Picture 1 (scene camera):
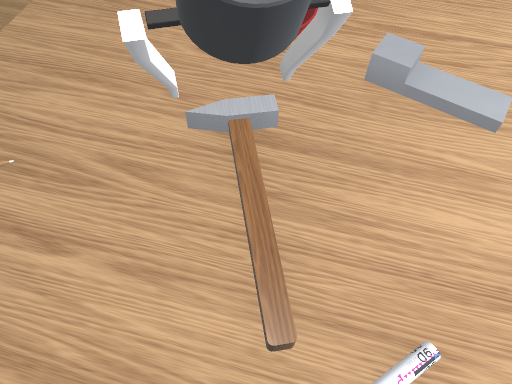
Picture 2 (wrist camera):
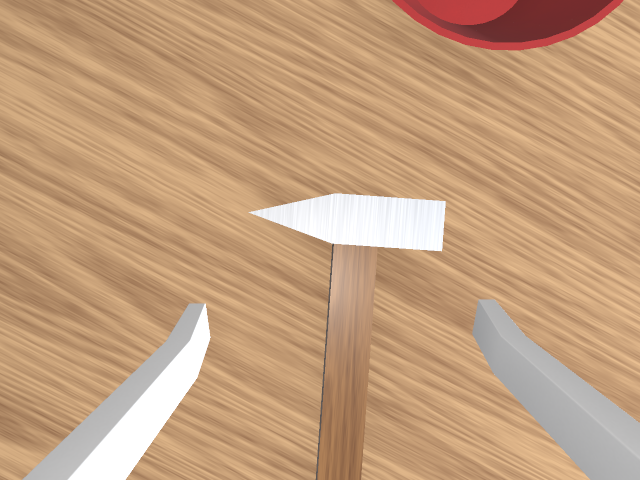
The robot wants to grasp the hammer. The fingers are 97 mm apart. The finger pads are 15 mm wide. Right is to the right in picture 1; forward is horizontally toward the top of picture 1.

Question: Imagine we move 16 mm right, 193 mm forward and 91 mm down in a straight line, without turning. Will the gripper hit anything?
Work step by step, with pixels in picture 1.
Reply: Path of the gripper's tip: (230, 81) to (249, 38)
Height above the table: 96 mm to 5 mm
After 133 mm, a finger hits the bowl at (283, 33).
Answer: Yes
